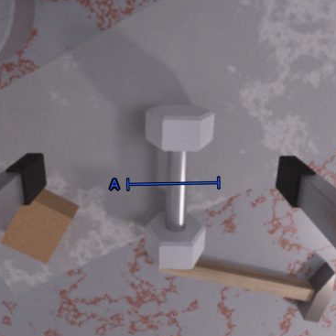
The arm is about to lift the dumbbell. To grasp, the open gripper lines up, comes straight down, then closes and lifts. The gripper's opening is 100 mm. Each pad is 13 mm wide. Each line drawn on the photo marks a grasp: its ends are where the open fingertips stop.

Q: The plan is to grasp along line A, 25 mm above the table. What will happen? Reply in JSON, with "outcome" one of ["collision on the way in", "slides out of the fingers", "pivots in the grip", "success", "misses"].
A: {"outcome": "success"}
